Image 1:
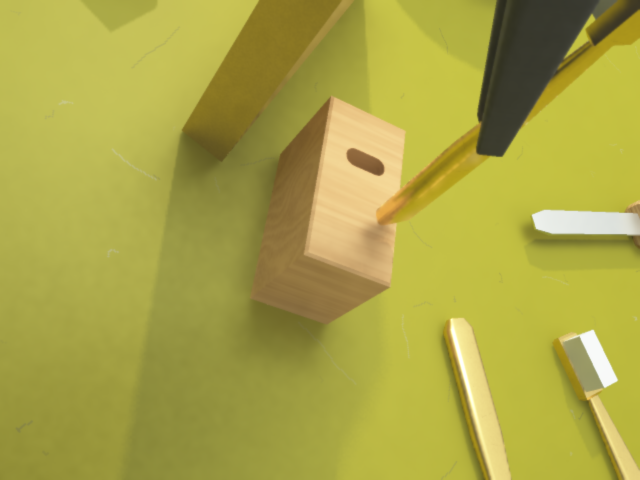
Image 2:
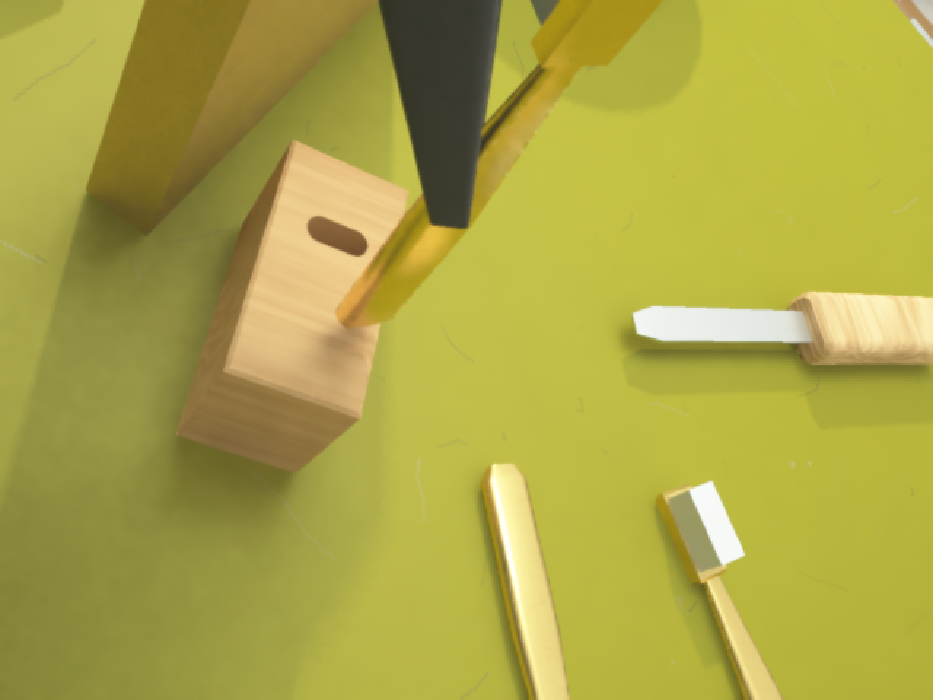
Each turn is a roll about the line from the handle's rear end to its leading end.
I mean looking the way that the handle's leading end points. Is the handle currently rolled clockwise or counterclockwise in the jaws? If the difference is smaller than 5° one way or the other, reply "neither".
counterclockwise

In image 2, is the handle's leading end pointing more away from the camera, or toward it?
away

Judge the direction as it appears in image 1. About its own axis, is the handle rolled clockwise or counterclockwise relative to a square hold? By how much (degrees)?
counterclockwise, 31°

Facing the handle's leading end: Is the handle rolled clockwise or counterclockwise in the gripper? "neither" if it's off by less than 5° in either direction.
clockwise

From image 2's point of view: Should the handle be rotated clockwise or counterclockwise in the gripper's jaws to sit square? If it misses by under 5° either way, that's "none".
clockwise
